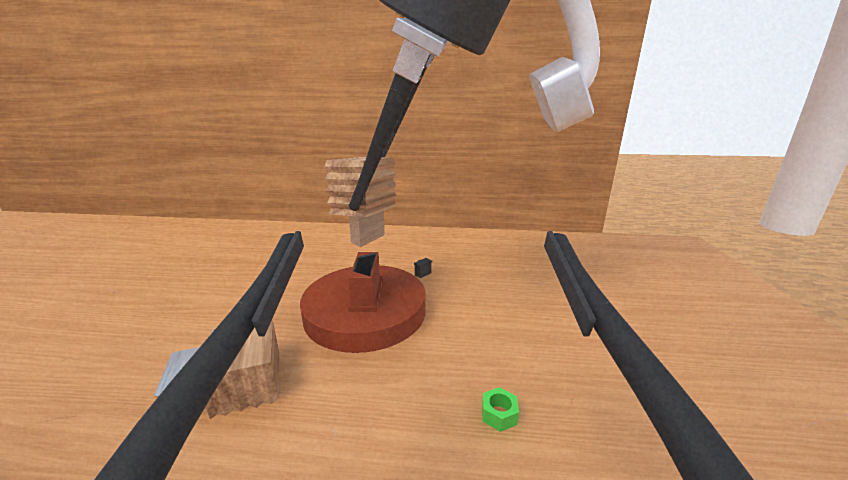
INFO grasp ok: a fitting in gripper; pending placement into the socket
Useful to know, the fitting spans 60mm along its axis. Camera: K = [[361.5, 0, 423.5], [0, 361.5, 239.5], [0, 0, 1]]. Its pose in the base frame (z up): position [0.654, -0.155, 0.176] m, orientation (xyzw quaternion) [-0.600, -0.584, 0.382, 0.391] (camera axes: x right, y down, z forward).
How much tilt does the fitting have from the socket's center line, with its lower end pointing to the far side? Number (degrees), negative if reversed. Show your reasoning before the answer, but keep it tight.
If it were straight, the fitting would be seen about 66° from end-on
It's seen about 75° from end-on
Its tail end leans 75 - 66 = 9° to the far side, so its lower end points to the near side
Final answer: -9

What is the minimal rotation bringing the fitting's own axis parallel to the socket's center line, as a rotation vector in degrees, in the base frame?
[0, 8, 0]

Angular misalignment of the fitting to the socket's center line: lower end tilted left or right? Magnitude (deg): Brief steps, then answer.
Lower end at (366, 240)
50 mm back along its center line: (362, 173)
If it were straight, that would be at (361, 174)
The difference has a component of 1.0 px right
At about 1.43 px/mm, that's 1.0 / 1.43 = 0.7 mm
Its tail end leans asin(0.7 / 50) = 1° that way, so its lower end points left
Final answer: left, 1°

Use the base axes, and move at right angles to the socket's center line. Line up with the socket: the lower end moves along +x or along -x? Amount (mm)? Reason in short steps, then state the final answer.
Move right ≈ -2.6 mm, along [-0.15, 0.99, 0.00]
Move to the far side ≈ 0.1 mm, along [-0.99, -0.15, 0.00]
x: -2.6 × -0.15 + 0.1 × -0.99 = 0.3 mm
Final answer: +x, 0.3 mm

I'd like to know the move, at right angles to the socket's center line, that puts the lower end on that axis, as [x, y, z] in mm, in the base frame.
[0.3, -2.6, 0.0]

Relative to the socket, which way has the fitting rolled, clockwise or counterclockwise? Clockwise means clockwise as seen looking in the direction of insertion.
clockwise

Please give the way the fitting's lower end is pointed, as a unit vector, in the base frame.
[0.14, 0.01, -0.99]

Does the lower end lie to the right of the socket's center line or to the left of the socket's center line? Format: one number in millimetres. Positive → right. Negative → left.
2.6

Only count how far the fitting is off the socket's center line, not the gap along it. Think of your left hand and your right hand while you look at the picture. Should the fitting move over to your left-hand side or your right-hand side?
It should move over to the left-hand side.
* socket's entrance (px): (364, 263)

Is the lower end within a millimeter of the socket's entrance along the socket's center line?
no
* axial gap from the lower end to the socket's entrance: 19.6 mm
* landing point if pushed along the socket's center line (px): (367, 263)
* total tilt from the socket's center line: 8°
